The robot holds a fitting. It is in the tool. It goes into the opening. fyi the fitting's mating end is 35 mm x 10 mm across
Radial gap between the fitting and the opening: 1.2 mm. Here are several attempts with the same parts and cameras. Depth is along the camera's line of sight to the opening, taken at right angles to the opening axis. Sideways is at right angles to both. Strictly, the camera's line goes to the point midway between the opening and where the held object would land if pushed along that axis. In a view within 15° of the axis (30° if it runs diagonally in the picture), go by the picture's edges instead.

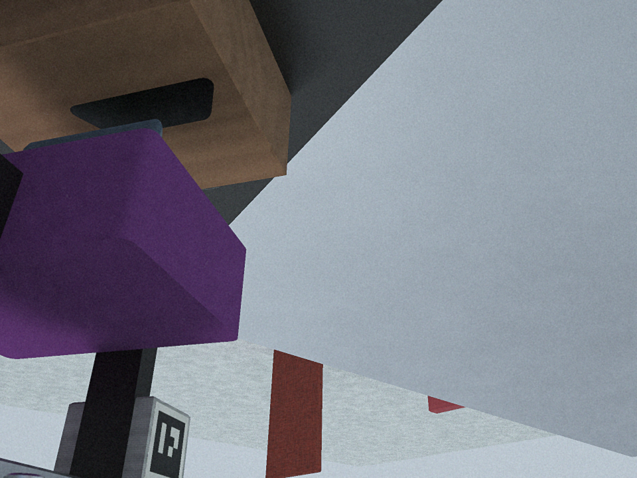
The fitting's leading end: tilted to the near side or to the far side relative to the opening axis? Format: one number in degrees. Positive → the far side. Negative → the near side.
0
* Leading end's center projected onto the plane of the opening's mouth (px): (113, 108)
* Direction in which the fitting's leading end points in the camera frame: [0.02, -0.86, 0.51]

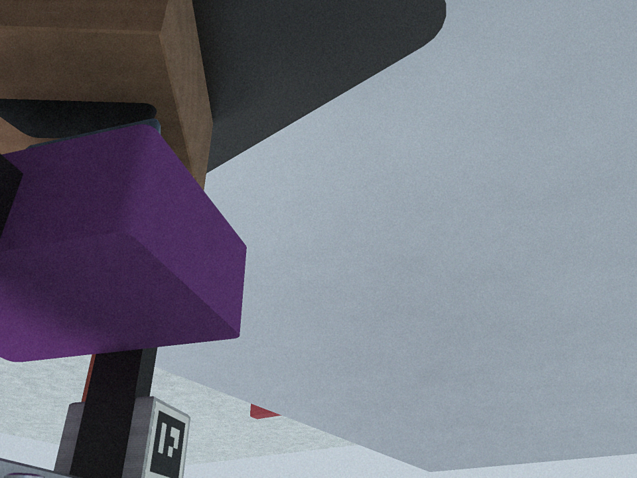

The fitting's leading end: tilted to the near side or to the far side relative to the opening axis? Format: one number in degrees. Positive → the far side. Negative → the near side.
0
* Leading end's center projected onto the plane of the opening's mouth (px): (105, 132)
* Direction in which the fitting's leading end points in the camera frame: [0.00, -0.85, 0.53]

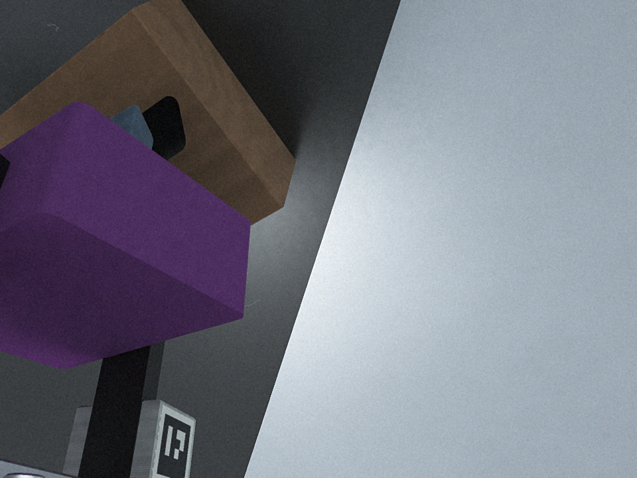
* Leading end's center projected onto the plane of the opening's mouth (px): (117, 131)
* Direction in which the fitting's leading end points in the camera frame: [0.00, -0.85, 0.53]

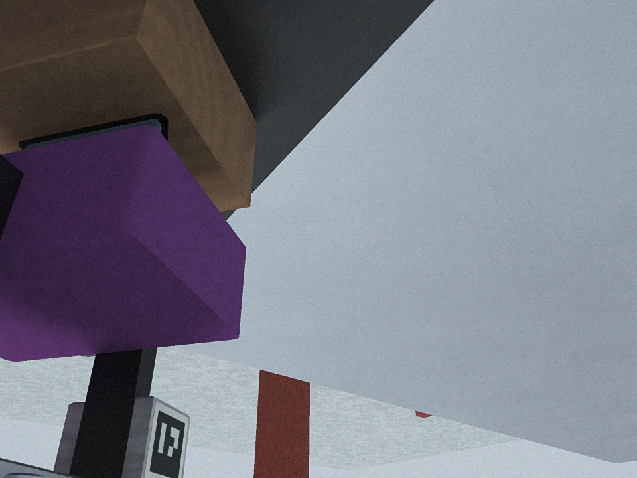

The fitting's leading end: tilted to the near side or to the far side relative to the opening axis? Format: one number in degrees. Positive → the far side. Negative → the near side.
0
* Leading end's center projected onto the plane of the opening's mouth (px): (102, 145)
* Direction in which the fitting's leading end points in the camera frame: [0.00, -0.85, 0.53]

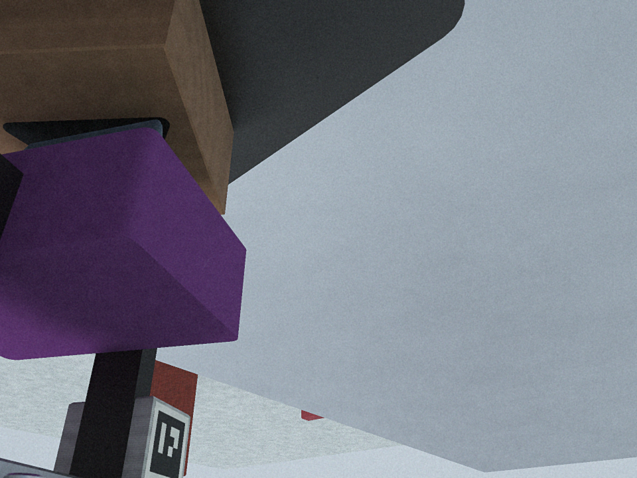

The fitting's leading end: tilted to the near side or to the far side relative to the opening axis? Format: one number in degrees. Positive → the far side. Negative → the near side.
-1
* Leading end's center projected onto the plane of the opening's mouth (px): (104, 143)
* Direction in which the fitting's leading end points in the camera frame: [0.01, -0.85, 0.52]

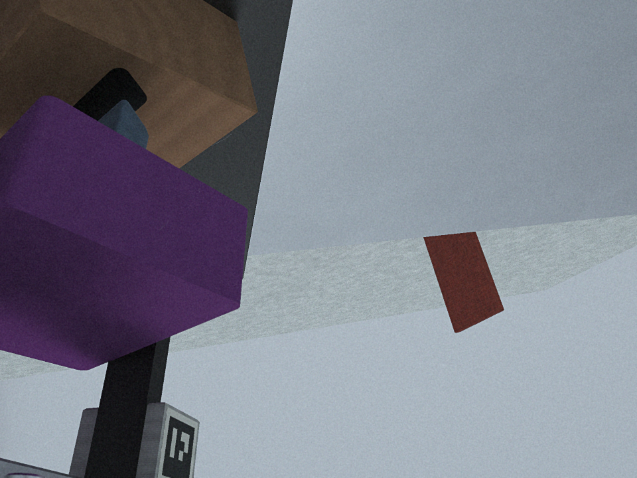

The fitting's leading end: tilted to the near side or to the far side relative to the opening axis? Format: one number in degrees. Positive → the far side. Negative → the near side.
7
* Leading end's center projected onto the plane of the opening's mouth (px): (97, 114)
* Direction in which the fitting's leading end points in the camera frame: [0.00, -0.85, 0.53]

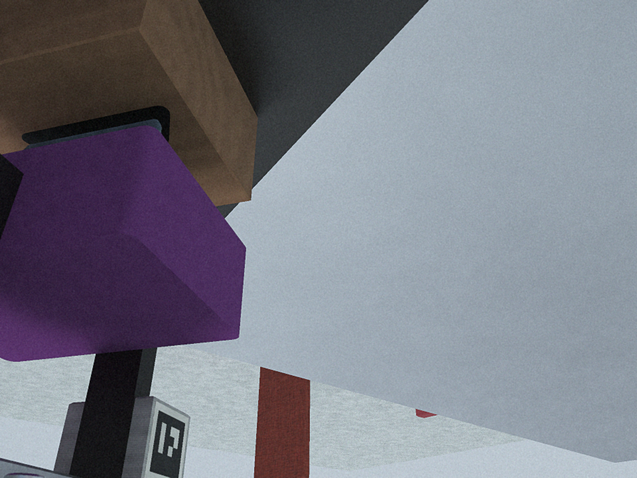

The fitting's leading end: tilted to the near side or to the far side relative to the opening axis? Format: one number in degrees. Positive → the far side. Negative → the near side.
0
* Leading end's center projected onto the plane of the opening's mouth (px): (104, 138)
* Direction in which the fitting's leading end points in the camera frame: [0.00, -0.85, 0.53]

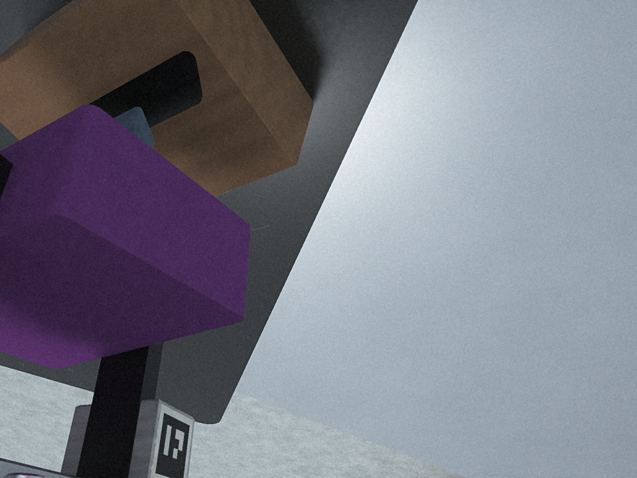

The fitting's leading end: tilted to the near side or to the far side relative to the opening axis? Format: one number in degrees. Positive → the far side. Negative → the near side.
-5
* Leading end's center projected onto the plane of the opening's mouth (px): (129, 106)
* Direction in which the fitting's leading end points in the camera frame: [0.00, -0.85, 0.53]
